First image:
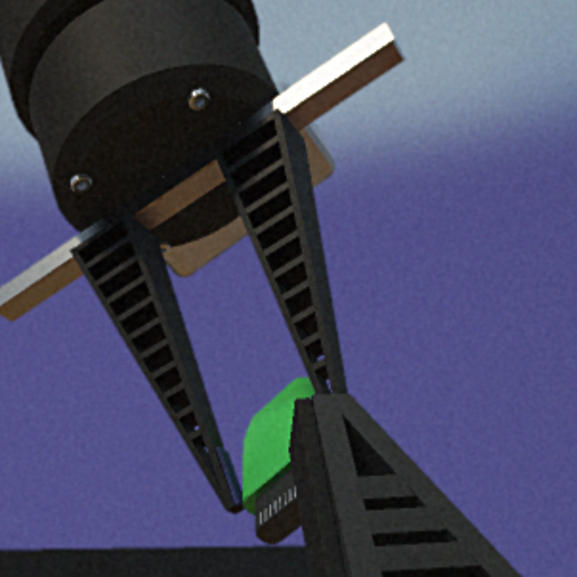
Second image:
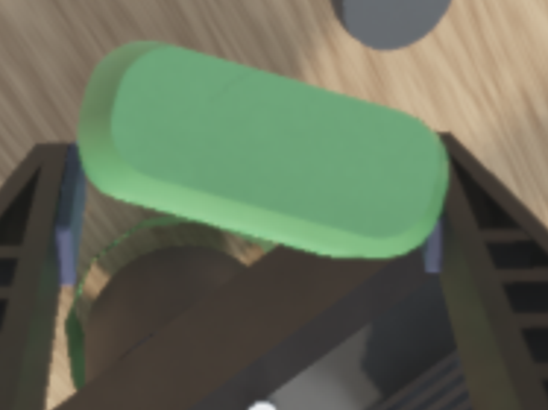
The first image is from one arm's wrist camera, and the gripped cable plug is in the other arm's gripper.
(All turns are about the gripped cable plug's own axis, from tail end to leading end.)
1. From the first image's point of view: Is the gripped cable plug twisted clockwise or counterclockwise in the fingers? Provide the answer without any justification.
counterclockwise
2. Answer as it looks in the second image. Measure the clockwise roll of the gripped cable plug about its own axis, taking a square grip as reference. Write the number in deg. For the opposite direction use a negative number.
17.0
